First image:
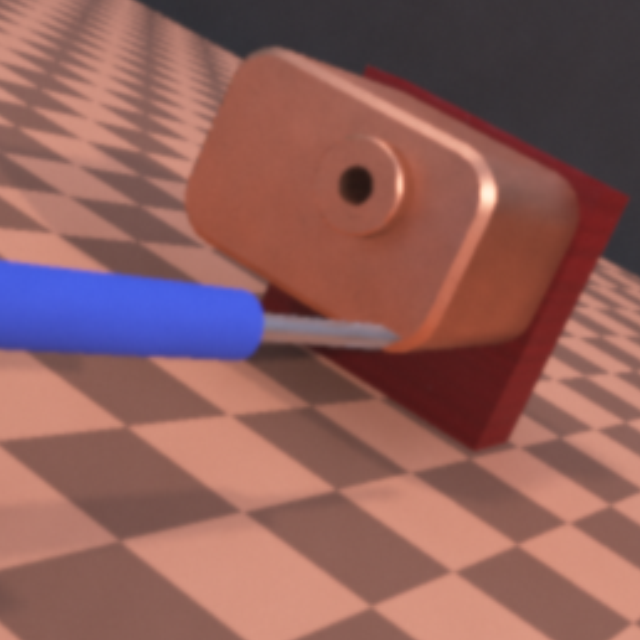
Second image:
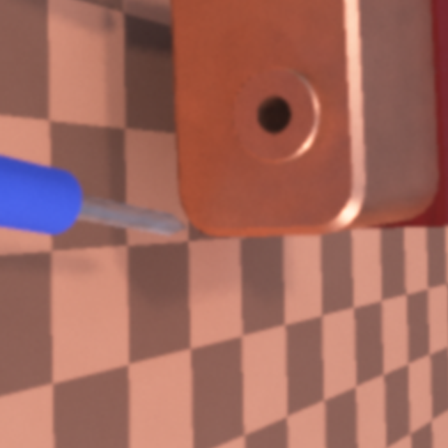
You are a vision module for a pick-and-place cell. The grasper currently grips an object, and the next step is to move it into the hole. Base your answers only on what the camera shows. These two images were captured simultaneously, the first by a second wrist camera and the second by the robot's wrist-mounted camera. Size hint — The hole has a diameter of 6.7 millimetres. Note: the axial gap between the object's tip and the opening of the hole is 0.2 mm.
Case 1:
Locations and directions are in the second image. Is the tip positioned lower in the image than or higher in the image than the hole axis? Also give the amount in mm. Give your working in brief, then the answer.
Tip at (185, 227), hole at (274, 114)
Gap along the axis ≈ 0.2 mm
Pushed straight in, it lands at (186, 227)
Its miss has a component of 109.9 px toward the bottom of the picture
Scale that way ≈ 5.66 px/mm
Offset = 109.9 / 5.66 = 19.4 mm
Final answer: lower, 19.4 mm

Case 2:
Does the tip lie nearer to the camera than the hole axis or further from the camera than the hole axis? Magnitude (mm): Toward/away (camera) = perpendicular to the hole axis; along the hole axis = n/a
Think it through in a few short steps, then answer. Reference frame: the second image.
The second image: tip at (185, 227), hole at (274, 114)
The first image: tip at (400, 338), hole at (355, 185)
Let g be the gap along the axis, d the offset away from the second image's camera, and s the offset downward in the second image
s ≈ 19.4 mm
In the second image it looks 14.2 mm out along the axis: 0.45 g + 0.89 d - 0.1 s = 14.2
In the first image it looks 23.1 mm across the axis (down is positive): 0.96 d + 0.3 s = 23.1
Solving: g = 0.3 mm, d = 18.0 mm
Final answer: further, 18.0 mm

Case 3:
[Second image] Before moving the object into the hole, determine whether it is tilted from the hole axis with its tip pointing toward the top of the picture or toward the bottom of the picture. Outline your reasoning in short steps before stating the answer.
Tip at (185, 227)
30 mm back along its center line: (82, 207)
If it were straight, that would be at (82, 240)
The difference has a component of 32.9 px toward the top of the picture
At about 6.53 px/mm, that's 32.9 / 6.53 = 5.0 mm
Its tail end leans asin(5.0 / 30) = 10° that way, so its tip points toward the bottom of the picture
Final answer: down
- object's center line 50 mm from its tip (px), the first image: (159, 318)
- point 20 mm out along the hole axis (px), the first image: (287, 172)
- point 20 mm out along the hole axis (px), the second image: (216, 110)
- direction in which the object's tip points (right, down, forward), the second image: [0.35, 0.17, 0.92]
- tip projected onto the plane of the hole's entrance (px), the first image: (400, 338)
